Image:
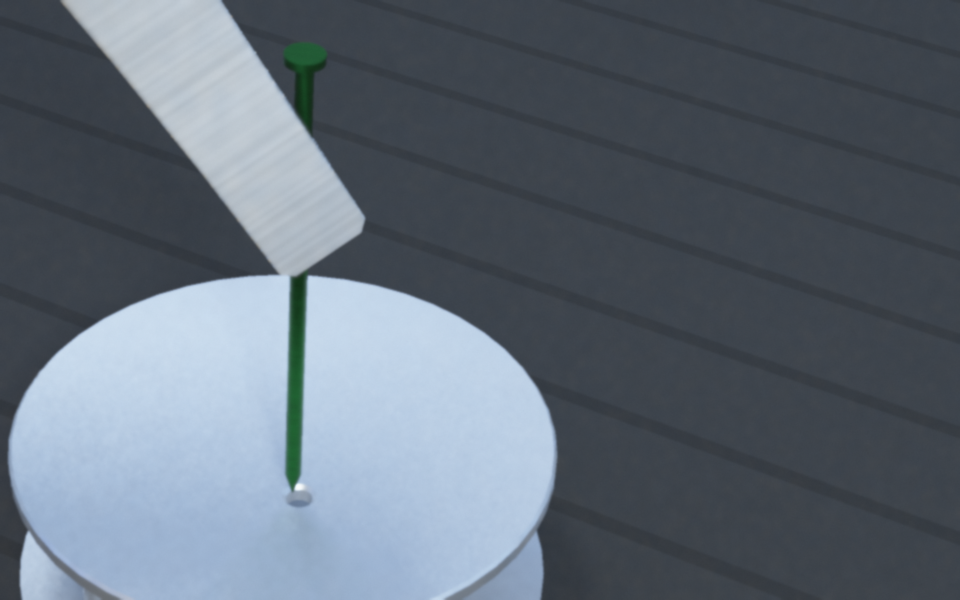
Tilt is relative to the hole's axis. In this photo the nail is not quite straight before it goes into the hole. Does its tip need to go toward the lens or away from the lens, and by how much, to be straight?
Toward the lens, 2°
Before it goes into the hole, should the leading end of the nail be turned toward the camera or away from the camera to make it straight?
toward
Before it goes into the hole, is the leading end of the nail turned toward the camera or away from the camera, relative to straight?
away
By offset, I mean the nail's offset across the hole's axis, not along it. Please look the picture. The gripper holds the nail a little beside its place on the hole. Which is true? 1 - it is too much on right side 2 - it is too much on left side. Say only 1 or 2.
2
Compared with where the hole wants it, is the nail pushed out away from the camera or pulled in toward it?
Pulled in
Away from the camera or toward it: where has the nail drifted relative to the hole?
Toward it
